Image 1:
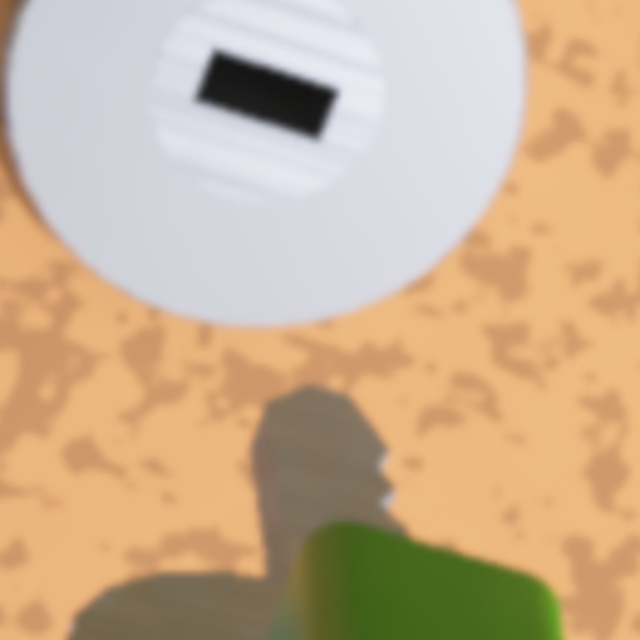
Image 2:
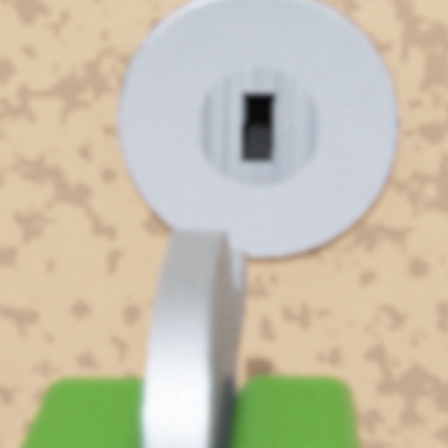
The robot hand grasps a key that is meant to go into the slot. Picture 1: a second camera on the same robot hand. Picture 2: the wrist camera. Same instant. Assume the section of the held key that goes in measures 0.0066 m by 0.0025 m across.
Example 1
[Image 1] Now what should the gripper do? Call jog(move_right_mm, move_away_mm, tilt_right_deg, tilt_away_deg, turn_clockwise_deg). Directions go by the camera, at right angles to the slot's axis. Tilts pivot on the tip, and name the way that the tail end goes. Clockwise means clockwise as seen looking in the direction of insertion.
jog(0.0, 0.0, 0, 0, 3)
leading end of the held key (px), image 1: [320, 412]
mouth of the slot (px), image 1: [266, 94]
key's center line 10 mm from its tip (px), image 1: [338, 515]
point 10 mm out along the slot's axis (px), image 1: [279, 170]
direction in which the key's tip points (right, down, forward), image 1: [-0.06, -0.47, 0.88]
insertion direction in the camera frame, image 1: [-0.06, -0.47, 0.88]
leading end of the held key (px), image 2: [232, 262]
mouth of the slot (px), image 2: [257, 127]
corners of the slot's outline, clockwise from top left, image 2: [242, 91], [275, 92], [273, 162], [240, 161]
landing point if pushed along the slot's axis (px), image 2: [257, 127]
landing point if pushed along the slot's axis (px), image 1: [267, 94]
